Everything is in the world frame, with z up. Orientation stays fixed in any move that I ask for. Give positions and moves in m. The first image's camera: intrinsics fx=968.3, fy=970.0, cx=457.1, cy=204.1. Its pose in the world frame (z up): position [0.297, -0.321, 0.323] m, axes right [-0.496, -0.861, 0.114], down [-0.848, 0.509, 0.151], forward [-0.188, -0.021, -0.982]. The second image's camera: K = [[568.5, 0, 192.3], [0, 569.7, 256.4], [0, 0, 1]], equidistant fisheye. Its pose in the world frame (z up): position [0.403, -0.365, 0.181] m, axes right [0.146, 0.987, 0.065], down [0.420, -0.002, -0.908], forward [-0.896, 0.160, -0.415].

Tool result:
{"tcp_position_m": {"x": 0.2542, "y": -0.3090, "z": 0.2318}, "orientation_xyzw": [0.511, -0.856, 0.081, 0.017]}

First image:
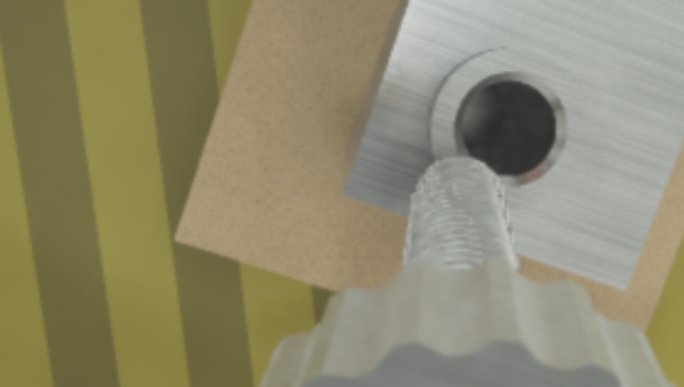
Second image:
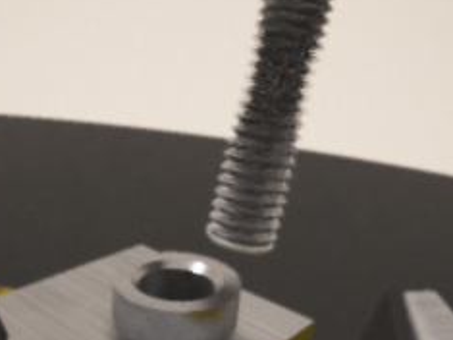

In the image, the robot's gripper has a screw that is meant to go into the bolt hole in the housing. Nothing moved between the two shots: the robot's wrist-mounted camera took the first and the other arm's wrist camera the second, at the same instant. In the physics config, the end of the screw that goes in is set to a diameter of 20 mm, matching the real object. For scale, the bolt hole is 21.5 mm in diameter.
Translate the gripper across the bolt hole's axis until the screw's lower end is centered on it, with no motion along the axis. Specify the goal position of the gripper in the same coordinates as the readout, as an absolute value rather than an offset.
{"x": 0.2602, "y": -0.3270, "z": 0.2318}
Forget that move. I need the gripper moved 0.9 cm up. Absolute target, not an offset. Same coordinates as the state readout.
{"x": 0.2542, "y": -0.3090, "z": 0.2408}
